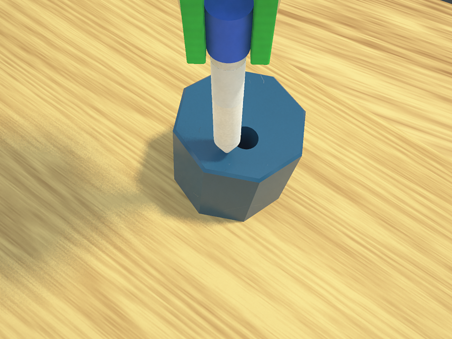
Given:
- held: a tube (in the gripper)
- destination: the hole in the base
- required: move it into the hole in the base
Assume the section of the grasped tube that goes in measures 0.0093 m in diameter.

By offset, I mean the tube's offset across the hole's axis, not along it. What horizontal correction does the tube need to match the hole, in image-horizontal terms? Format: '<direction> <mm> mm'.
right 5.5 mm
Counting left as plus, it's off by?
5.5 mm
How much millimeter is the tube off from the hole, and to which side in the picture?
5.5 mm to the left
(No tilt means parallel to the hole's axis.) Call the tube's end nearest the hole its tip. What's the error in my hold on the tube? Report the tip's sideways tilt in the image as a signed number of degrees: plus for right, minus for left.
5°
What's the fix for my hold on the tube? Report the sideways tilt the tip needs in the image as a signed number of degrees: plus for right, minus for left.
-5°
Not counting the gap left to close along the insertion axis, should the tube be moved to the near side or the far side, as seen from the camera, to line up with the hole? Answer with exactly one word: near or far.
far
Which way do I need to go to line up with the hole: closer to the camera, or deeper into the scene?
Deeper into the scene.
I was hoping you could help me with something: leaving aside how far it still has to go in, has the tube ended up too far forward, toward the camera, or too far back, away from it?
forward
